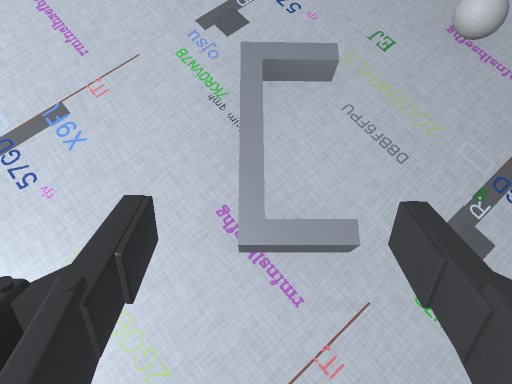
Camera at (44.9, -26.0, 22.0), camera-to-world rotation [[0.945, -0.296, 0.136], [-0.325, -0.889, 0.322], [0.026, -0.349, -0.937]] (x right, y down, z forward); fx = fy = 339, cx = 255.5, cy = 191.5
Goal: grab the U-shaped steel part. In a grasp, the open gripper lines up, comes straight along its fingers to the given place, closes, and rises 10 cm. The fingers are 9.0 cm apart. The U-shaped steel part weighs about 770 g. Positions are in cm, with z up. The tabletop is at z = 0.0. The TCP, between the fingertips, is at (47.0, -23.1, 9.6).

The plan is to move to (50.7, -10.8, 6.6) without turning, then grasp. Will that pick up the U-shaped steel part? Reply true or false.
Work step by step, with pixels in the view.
Open fingertips: (182, 23) and (334, 28)
Their height above the table: 6.6 cm
Way in: clear.
Between the pads: nothing. They close 4.5 cm to the side of it.
Answer: false

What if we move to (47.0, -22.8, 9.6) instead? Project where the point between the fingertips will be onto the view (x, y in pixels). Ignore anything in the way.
(272, 214)

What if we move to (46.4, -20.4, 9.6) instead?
(239, 165)
